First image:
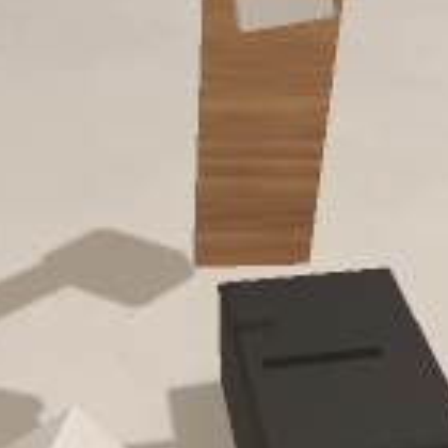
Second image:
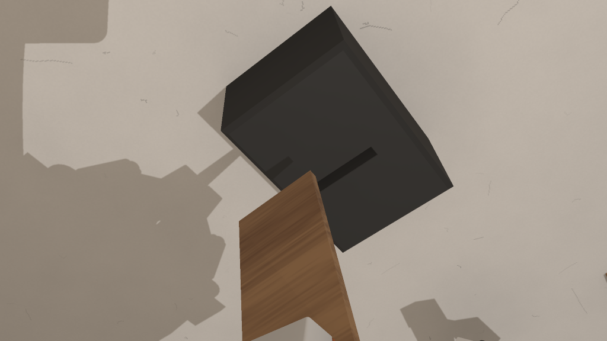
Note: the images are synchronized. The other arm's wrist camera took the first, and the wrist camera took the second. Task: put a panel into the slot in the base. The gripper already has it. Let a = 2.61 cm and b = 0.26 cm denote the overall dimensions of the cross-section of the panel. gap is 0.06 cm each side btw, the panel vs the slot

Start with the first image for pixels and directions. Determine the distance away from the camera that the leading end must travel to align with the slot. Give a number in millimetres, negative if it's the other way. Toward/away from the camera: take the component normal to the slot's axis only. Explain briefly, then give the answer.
The first image: leading end at (251, 263), slot at (322, 357)
The second image: leading end at (276, 198), slot at (338, 174)
Let g be the gap along the axis, d the offset away from the first image's camera, and s the offset to the right in the first image
s ≈ -16.8 mm
In the first image it looks 20.1 mm out along the axis: 0.77 g + 0.63 d + 0.03 s = 20.1
In the second image it looks 3.0 mm out along the axis: 0.57 g - 0.8 d - 0.17 s = 3.0
Solving: g = 17.0 mm, d = 11.9 mm
Answer: -11.9
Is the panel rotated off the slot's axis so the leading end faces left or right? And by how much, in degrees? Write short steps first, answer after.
Leading end at (251, 263)
50 mm back along its center line: (269, 43)
If it were straight, that would be at (252, 43)
The difference has a component of 17.3 px right
At about 5.24 px/mm, that's 17.3 / 5.24 = 3.3 mm
Its rear end leans asin(3.3 / 50) = 4° that way, so its leading end points left
Answer: 4° left
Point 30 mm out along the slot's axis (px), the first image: (330, 245)
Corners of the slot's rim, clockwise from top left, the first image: (262, 358), (377, 346), (382, 356), (264, 369)
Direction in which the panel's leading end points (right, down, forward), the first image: [-0.09, 0.78, 0.62]
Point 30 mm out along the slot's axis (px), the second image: (352, 235)
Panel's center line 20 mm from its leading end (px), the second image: (282, 242)
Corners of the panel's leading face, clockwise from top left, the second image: (238, 220), (310, 169), (315, 175), (244, 226)
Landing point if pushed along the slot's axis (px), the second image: (275, 166)
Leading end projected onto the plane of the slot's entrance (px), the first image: (251, 323)
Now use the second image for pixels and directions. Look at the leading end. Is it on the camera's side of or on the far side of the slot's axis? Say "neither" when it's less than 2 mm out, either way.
Camera's side
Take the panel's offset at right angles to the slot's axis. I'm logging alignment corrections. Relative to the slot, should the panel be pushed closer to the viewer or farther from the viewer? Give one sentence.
It should be pushed farther from the viewer.
